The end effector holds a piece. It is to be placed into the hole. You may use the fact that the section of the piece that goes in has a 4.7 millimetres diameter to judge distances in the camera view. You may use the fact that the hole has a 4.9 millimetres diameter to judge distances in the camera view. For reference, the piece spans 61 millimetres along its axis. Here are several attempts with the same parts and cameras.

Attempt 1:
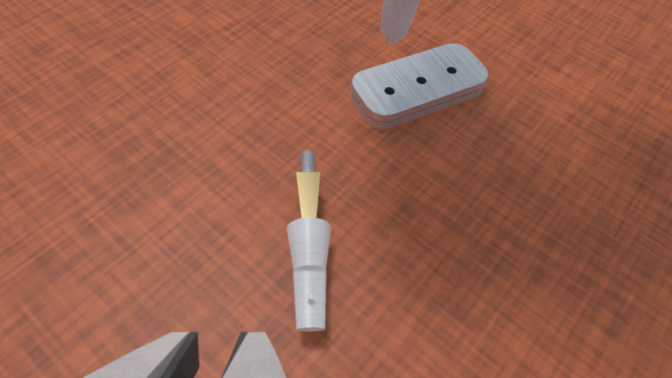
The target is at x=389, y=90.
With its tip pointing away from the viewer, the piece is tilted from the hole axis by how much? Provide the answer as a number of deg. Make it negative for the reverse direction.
+3
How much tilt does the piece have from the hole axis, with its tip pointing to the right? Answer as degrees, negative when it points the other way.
-2
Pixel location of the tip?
x=391, y=40

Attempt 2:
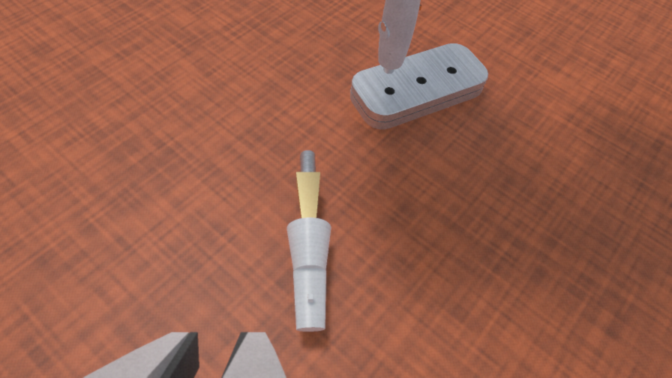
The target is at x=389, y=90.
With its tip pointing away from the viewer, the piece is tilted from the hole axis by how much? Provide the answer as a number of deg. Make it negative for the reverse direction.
0
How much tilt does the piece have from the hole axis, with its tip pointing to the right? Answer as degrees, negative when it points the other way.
0
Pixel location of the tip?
x=388, y=70

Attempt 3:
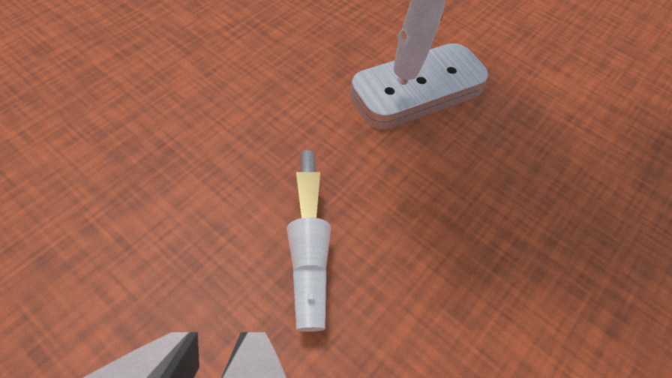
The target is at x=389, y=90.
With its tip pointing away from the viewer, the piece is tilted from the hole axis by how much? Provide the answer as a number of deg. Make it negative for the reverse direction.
-5
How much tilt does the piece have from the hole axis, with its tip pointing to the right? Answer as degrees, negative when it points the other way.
-4
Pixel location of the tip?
x=402, y=81

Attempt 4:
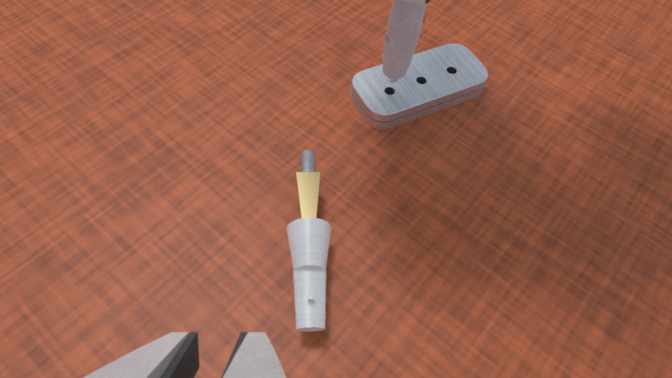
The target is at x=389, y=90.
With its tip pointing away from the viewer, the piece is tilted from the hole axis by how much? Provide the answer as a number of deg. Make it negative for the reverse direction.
0
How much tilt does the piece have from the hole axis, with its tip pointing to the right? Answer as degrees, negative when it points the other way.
0
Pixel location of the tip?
x=392, y=79

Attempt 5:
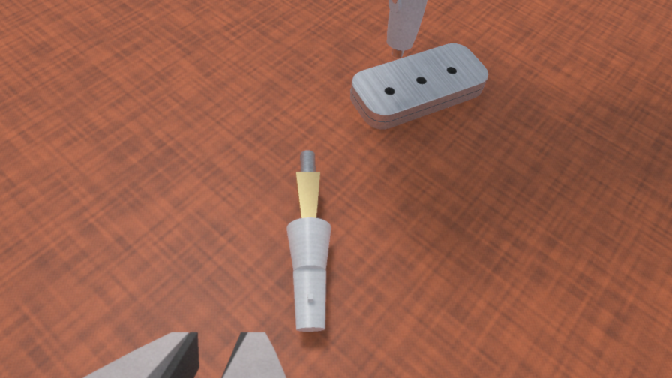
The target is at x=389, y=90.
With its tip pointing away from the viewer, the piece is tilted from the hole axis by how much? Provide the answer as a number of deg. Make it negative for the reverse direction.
-10
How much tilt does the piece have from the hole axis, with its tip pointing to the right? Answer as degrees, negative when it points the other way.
0
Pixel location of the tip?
x=397, y=54
